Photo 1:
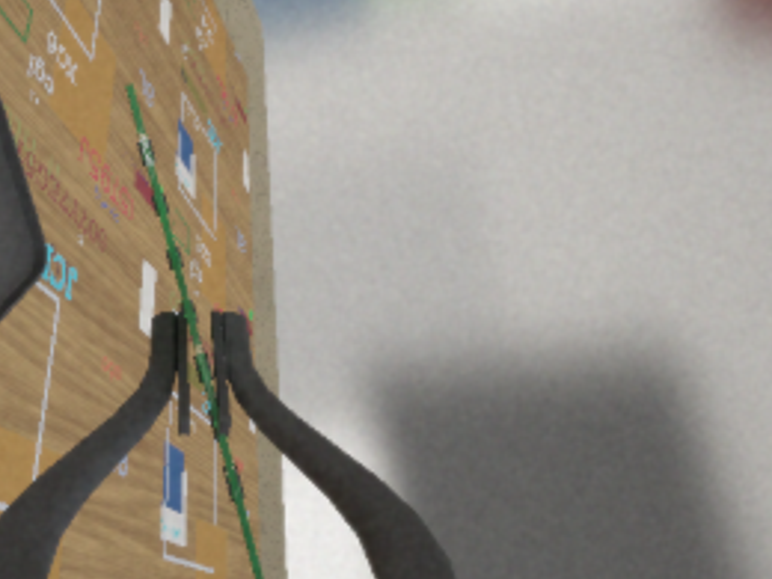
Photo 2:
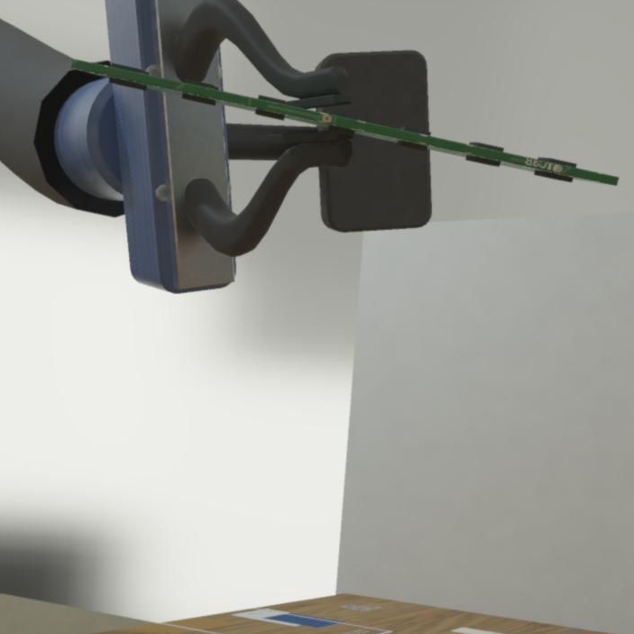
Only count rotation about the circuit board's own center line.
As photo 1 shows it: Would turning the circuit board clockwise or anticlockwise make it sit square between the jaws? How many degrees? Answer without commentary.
15° clockwise
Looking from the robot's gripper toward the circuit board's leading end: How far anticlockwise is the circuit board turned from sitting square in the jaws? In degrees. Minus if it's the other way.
15
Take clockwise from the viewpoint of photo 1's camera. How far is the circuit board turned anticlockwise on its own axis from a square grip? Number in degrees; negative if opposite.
15
